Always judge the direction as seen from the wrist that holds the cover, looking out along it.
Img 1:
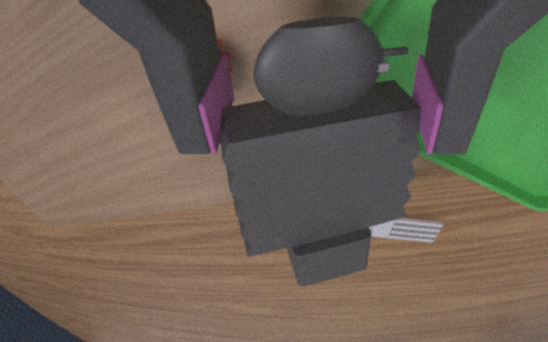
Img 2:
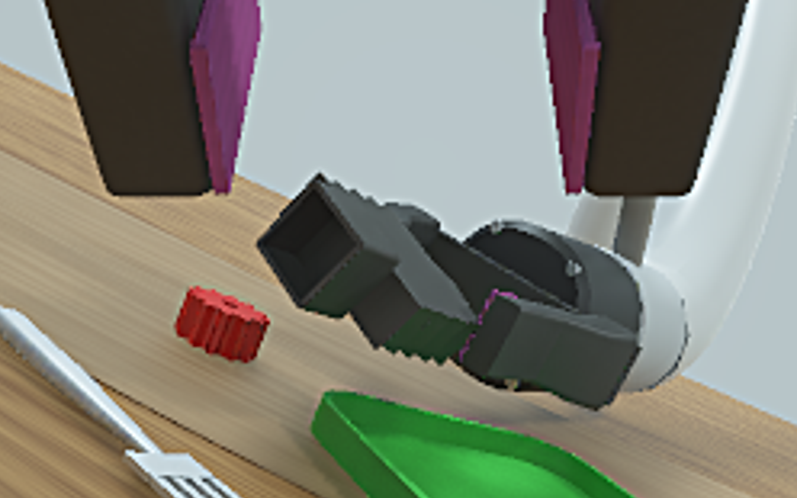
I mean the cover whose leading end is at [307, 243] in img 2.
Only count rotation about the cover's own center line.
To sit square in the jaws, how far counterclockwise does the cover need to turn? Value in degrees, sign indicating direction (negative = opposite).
-18.3
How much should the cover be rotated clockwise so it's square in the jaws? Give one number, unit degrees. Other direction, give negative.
+18.3
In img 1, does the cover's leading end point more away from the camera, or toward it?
away
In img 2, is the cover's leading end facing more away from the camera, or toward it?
toward
